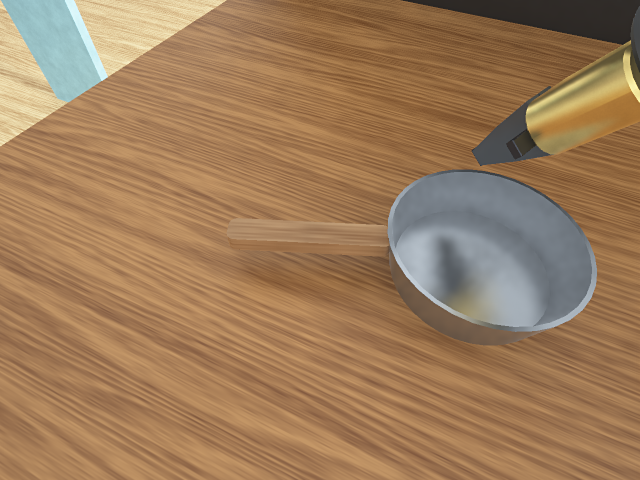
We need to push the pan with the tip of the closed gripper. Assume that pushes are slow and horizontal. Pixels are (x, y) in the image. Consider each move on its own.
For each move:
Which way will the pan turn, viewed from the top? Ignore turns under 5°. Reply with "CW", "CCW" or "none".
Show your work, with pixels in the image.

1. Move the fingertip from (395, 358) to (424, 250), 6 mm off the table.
Center of mass: (464, 259)
Looking along the push, its line passes 33 mm left of the center of mass.
Pushing on the left turns it clockwise.
Answer: CW

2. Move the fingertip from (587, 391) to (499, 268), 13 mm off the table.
Center of mass: (464, 259)
Looking along the push, its line passes 26 mm right of the center of mass.
Pushing on the right turns it counterclockwise.
Answer: CCW

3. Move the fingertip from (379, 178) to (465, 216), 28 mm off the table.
Center of mass: (464, 259)
Looking along the push, its line passes 36 mm left of the center of mass.
Pushing on the left turns it clockwise.
Answer: CW

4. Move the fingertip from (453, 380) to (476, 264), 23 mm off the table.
Center of mass: (464, 259)
Looking along the push, its line passes 8 mm right of the center of mass.
Pushing on the right turns it counterclockwise.
Answer: CCW

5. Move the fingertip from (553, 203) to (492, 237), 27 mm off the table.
Center of mass: (464, 259)
The line of the push goes through the center of mass.
That leaves almost no lever to turn it.
Answer: none

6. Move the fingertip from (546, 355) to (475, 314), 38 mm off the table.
Center of mass: (464, 259)
Looking along the push, its line passes 59 mm left of the center of mass.
Pushing on the left turns it clockwise.
Answer: CW

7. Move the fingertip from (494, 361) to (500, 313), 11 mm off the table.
Center of mass: (464, 259)
Looking along the push, its line passes 36 mm right of the center of mass.
Pushing on the right turns it counterclockwise.
Answer: CCW
